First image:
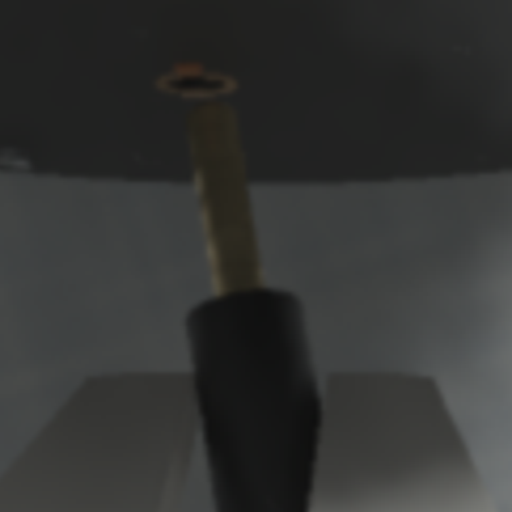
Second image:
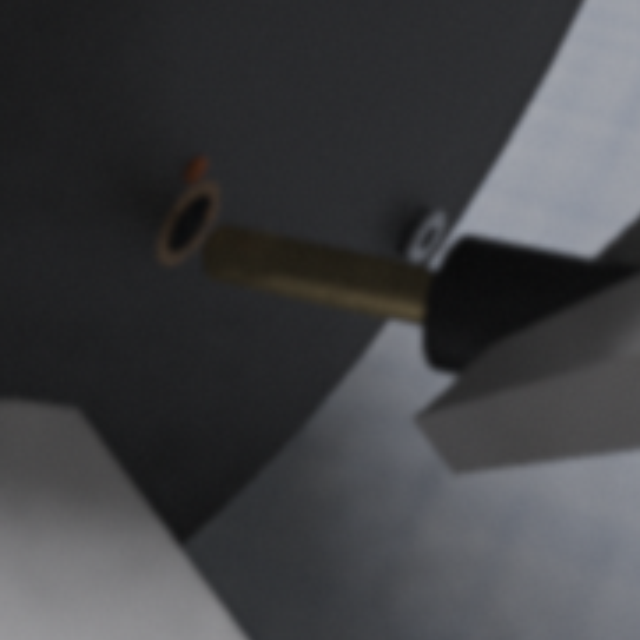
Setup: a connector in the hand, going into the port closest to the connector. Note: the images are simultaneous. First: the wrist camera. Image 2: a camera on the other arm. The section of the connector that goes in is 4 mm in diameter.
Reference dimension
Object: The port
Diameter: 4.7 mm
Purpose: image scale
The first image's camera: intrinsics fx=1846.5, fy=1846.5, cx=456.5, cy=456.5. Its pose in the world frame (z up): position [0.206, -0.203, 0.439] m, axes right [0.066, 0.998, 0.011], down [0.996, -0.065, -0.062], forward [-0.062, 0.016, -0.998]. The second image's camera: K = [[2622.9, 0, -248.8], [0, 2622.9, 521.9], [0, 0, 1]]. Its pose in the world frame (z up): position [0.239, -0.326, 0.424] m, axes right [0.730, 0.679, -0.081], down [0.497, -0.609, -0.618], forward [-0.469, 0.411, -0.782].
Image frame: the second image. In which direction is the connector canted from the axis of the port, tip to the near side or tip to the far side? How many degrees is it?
Far side, 5°
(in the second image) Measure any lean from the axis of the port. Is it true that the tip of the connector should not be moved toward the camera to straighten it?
No
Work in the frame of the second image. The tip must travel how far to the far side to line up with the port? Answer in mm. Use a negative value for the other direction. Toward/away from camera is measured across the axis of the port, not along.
-2.1
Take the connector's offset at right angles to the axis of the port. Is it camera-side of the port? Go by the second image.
No.
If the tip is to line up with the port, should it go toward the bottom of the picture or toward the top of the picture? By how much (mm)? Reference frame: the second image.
Up, 0.8 mm
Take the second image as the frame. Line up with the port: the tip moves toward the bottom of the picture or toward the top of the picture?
Up
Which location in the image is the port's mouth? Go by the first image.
(196, 83)
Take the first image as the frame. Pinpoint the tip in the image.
(209, 109)
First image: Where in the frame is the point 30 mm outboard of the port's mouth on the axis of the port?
(199, 462)
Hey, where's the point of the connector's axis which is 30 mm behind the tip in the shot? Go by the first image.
(269, 459)
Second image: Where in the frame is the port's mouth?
(188, 223)
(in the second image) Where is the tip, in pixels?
(211, 250)
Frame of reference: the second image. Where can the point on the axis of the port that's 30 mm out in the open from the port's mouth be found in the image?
(560, 449)
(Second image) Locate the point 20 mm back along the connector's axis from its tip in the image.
(482, 309)
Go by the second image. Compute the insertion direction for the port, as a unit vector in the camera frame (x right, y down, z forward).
[-0.69, -0.53, 0.49]
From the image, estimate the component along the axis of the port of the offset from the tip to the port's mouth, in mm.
1.6 mm
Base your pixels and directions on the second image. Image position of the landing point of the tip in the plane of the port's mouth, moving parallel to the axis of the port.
(194, 239)
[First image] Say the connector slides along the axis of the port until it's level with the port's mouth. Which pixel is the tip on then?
(209, 90)
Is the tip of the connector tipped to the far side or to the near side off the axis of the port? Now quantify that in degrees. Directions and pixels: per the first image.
Far side, 15°
